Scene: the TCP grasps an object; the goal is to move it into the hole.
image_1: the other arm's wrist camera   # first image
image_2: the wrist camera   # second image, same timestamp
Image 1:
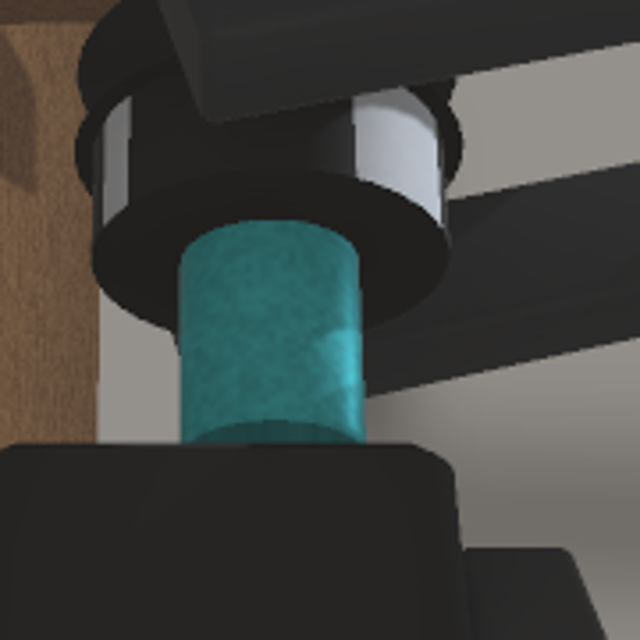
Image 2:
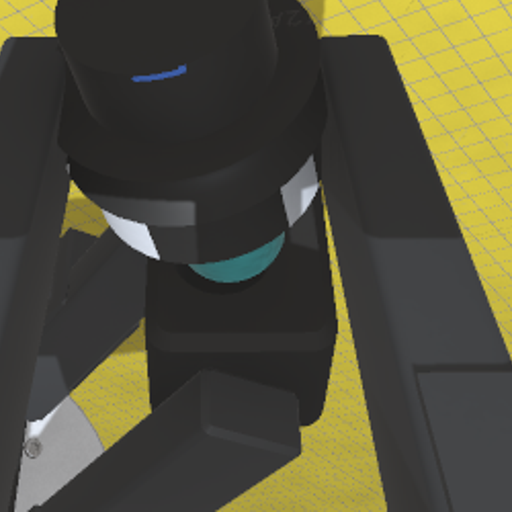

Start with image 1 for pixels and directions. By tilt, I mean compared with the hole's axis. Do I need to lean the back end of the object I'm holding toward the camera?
No.
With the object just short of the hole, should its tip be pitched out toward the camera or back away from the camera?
Out toward the camera
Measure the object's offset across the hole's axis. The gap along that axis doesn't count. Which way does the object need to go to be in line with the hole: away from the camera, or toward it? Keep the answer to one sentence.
It needs to go toward the camera.
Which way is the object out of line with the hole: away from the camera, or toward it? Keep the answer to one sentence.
It is out of line away from the camera.
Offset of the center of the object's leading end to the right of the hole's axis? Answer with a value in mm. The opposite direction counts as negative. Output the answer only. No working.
2.6
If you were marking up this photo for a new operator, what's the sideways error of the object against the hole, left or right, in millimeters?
Right, 2.6 mm
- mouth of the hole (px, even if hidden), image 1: (244, 509)
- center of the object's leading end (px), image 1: (272, 455)
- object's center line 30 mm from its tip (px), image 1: (268, 182)
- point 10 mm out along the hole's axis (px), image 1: (243, 419)
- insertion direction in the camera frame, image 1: [0.00, 0.83, -0.56]
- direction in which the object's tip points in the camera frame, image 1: [0.00, 0.93, -0.38]
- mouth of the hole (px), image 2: (221, 246)
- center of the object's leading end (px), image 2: (233, 236)
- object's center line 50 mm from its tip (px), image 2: (165, 22)
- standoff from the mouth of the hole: 7.1 mm
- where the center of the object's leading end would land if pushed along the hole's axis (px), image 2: (232, 260)
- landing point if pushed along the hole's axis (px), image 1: (274, 519)
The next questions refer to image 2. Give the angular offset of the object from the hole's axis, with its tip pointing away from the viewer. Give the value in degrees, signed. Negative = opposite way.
0.6
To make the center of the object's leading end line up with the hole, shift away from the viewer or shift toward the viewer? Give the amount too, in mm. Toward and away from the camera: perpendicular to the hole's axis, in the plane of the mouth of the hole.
away, 2.6 mm
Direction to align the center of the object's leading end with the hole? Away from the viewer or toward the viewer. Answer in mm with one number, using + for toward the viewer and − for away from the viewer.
-2.6
